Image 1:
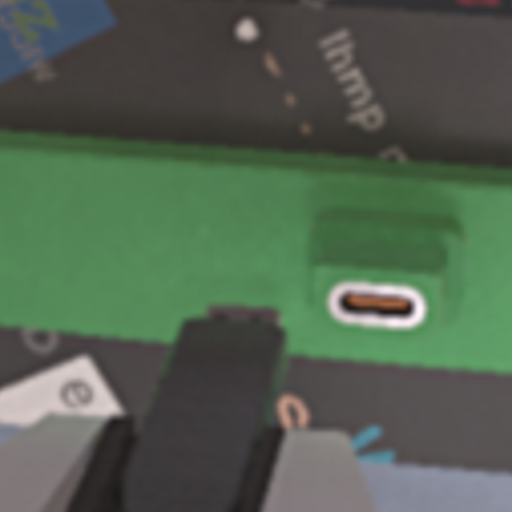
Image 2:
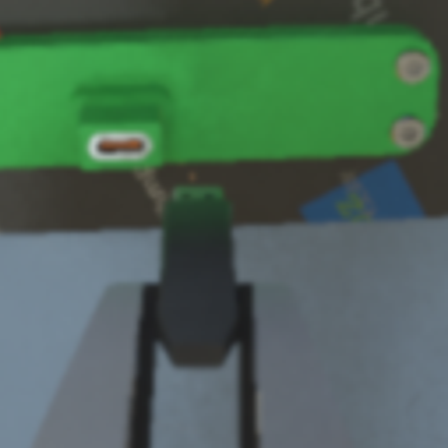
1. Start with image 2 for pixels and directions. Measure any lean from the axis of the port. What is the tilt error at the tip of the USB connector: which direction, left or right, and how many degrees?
Right, 3°
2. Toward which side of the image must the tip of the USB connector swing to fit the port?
Left
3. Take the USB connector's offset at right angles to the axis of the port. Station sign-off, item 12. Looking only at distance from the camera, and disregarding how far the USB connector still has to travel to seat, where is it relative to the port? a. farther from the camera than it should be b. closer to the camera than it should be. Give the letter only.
a
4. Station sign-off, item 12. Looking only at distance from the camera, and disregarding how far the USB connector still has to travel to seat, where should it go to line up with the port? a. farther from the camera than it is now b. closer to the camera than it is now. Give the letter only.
b
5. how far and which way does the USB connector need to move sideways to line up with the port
13 mm left
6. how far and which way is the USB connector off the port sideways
13 mm right
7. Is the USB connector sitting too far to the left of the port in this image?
No
